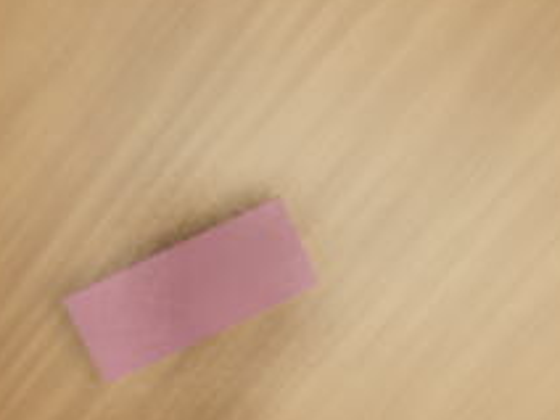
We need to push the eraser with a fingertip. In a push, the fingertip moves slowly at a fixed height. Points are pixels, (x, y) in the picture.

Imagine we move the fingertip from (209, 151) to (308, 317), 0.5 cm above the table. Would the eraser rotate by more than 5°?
Yes
